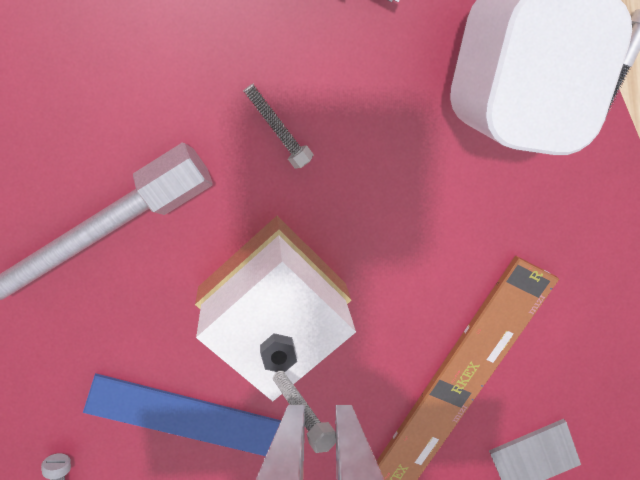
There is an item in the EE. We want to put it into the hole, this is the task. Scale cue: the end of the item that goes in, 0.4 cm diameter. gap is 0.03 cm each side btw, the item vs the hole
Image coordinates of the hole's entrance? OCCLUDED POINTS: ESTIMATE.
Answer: x=278, y=357
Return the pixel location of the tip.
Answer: x=278, y=376
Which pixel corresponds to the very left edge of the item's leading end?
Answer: x=272, y=378
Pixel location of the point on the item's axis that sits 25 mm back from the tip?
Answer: x=320, y=435
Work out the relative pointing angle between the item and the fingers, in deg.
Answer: 29°
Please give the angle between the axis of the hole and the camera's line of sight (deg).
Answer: 32°
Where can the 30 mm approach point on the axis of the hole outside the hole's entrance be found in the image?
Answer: x=285, y=426
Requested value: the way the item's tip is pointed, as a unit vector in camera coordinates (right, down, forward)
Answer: [-0.47, -0.41, 0.78]
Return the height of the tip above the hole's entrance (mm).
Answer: 1.8 mm
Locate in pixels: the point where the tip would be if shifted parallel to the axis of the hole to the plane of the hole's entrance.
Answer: x=278, y=372
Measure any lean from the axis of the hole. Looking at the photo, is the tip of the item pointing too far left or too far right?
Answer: It's pointing too far left.
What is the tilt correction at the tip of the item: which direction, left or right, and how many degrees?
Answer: Right, 21°
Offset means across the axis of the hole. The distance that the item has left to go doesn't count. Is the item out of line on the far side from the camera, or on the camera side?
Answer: On the far side from the camera, 4.9 mm.
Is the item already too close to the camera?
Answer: No
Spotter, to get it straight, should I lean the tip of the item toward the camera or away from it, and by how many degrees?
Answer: Away from the camera, 7°
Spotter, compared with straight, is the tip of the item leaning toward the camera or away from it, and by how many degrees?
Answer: Toward the camera, 7°
